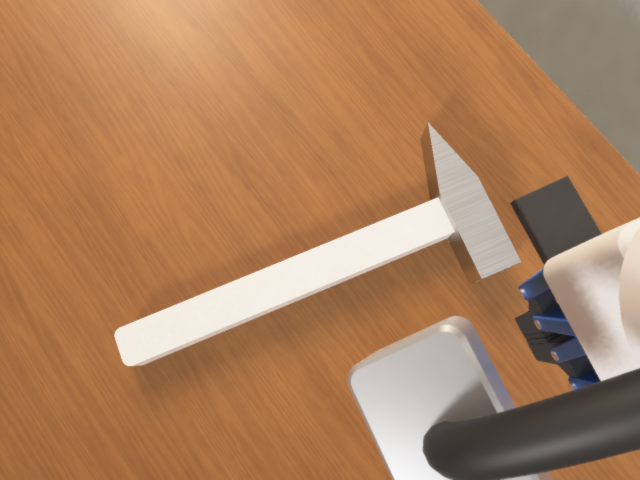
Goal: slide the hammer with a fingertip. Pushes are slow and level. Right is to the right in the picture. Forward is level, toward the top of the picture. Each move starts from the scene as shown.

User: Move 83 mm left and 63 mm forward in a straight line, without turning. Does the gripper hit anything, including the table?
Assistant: No

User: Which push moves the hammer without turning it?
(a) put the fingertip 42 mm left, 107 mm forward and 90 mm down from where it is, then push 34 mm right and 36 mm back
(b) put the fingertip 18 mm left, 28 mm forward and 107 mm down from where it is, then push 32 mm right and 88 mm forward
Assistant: (a)

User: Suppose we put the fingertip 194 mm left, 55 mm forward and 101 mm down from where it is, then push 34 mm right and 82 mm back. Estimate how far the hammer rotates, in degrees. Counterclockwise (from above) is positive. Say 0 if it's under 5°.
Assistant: 24

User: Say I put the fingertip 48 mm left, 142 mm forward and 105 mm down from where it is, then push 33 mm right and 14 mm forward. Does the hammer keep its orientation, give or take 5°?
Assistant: No.
